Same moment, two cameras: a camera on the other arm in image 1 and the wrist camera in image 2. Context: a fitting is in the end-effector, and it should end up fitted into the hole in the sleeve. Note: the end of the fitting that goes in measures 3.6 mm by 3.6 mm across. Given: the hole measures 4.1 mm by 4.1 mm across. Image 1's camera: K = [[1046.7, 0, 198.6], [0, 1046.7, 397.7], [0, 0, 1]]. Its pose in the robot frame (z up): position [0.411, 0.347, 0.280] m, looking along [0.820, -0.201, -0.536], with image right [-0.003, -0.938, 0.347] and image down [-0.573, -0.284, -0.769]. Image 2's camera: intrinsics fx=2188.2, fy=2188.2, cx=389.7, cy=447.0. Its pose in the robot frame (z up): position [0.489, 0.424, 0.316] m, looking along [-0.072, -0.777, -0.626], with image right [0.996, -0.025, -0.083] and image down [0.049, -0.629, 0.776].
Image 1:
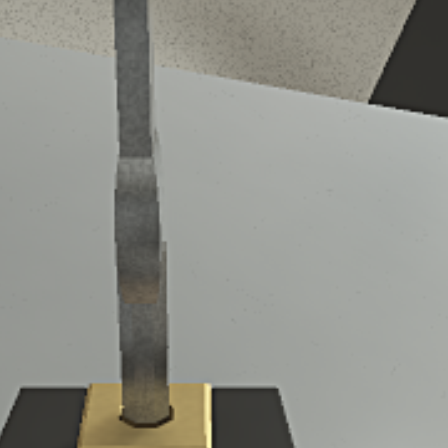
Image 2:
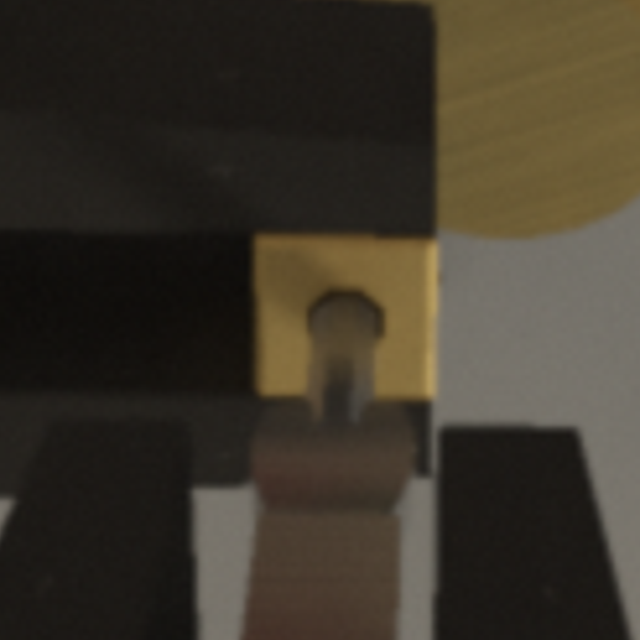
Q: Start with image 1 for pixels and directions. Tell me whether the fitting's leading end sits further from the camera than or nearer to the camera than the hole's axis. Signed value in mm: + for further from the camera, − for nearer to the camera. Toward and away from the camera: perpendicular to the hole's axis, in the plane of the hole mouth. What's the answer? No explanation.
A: 0.0
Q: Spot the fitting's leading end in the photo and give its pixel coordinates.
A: (146, 411)
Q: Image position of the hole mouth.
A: (146, 413)
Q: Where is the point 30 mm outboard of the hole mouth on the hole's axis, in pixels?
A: (134, 7)
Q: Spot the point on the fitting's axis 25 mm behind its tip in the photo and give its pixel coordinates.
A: (136, 85)
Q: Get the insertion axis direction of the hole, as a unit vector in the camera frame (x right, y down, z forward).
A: [0.00, 0.86, 0.52]
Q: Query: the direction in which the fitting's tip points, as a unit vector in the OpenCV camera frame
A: [0.00, 0.86, 0.52]
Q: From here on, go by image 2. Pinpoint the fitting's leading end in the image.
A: (345, 323)
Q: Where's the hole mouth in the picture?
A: (345, 322)
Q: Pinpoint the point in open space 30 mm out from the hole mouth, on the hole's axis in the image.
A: (321, 637)
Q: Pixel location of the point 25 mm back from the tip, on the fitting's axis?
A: (326, 575)
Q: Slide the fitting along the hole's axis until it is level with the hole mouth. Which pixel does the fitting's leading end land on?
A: (345, 322)
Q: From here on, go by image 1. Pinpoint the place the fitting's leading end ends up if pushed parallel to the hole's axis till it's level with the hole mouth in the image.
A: (146, 413)
